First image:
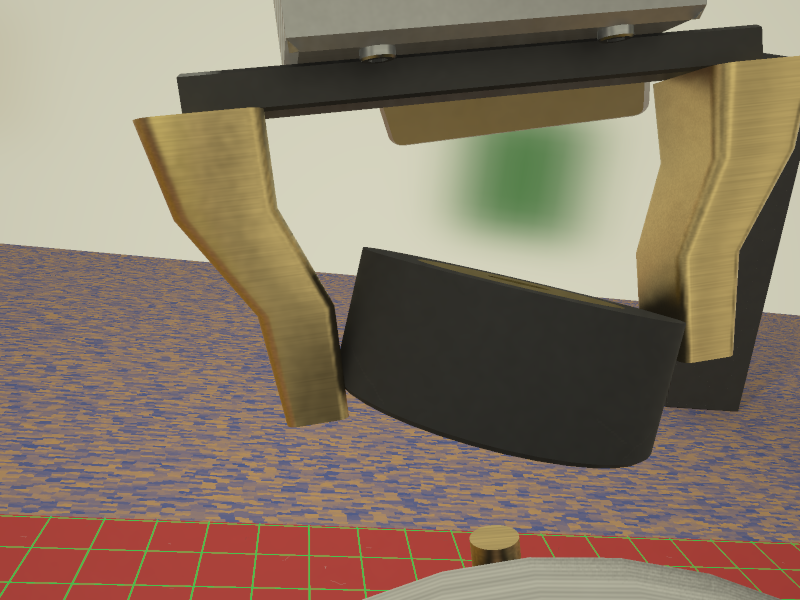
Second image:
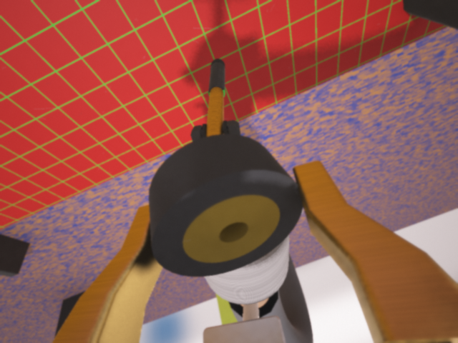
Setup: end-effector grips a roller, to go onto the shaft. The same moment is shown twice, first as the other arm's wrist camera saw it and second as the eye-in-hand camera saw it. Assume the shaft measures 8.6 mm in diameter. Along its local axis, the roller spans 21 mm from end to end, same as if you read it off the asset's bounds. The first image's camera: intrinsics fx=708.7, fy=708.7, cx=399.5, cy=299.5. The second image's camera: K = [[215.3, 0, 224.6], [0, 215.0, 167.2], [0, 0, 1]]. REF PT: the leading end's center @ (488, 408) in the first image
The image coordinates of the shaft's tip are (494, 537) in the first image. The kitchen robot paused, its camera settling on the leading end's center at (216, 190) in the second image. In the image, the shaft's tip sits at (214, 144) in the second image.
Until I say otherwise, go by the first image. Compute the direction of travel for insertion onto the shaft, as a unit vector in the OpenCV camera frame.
[0.11, 0.98, 0.16]
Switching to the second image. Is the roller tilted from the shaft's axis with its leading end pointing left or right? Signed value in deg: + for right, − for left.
-17
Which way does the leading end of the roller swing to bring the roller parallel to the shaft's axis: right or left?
right
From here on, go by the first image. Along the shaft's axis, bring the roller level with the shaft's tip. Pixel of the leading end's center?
(501, 546)
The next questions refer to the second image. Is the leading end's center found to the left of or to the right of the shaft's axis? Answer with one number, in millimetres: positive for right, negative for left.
2
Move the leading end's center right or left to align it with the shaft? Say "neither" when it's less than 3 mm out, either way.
neither
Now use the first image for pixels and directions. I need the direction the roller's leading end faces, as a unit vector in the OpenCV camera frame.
[-0.22, 0.97, 0.09]
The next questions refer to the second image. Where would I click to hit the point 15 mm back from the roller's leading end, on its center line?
(228, 218)
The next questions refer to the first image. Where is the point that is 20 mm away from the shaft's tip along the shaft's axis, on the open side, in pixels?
(483, 427)
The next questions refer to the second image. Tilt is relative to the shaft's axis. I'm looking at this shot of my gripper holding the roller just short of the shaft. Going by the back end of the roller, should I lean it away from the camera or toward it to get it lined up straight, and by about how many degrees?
Away from the camera, 9°
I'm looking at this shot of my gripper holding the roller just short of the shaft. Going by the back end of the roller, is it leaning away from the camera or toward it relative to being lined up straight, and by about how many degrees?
Toward the camera, 9°
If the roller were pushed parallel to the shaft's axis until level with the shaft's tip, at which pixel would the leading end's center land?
(217, 149)
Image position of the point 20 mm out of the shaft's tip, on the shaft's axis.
(212, 176)
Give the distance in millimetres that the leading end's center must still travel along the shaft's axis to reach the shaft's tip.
24 mm
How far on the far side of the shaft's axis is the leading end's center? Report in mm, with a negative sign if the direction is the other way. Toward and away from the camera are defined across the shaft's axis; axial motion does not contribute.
3
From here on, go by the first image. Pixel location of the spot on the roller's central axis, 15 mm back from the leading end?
(509, 319)
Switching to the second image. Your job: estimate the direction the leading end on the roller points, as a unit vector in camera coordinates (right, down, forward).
[-0.31, -0.59, 0.75]
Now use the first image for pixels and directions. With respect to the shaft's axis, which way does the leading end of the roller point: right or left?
left
